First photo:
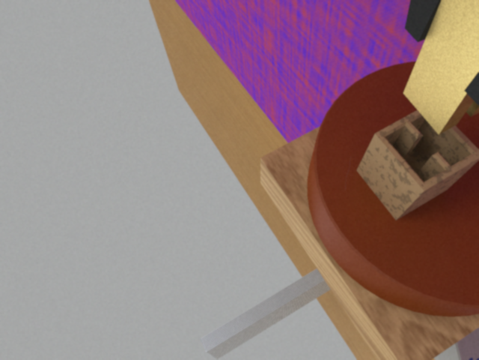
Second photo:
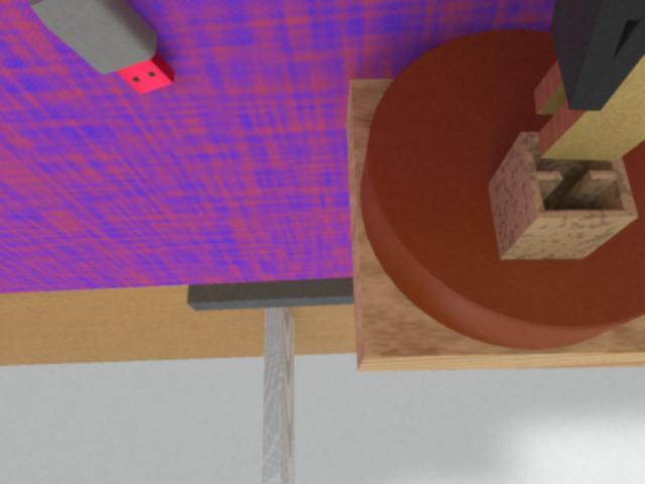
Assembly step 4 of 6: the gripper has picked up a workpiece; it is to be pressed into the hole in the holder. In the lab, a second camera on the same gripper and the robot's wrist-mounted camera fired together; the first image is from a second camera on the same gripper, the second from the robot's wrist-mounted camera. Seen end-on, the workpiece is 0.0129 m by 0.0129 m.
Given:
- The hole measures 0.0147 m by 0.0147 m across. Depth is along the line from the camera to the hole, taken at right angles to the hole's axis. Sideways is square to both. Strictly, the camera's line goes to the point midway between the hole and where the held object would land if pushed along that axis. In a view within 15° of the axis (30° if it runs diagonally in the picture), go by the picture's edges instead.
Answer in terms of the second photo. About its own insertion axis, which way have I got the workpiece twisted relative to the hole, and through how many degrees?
Clockwise, through 3 degrees.
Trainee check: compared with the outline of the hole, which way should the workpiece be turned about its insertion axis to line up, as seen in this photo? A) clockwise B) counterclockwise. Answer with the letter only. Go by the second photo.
B
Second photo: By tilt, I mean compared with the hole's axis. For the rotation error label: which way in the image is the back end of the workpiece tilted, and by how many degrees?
Right, 5°
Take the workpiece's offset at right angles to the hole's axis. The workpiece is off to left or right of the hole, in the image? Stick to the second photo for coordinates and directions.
Left
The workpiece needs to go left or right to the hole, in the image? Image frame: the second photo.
Right
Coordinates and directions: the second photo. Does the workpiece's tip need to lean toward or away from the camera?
It needs to lean toward the camera.
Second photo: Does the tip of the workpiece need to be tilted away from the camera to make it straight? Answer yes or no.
no
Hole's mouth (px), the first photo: (428, 144)
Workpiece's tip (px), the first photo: (444, 100)
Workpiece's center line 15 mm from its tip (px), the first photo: (470, 57)
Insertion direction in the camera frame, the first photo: [0.05, 0.41, 0.91]
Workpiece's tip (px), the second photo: (574, 125)
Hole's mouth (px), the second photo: (577, 173)
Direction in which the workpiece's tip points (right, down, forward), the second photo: [-0.02, 0.26, 0.97]
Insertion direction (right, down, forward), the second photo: [-0.01, 0.38, 0.93]
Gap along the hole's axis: 10 mm
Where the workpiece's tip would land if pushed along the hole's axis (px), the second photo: (550, 156)
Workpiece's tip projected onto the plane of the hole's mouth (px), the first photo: (427, 124)
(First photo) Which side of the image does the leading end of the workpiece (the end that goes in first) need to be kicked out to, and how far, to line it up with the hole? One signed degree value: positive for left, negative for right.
2°
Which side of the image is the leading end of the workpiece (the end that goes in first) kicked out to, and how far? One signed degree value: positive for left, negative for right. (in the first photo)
-2°
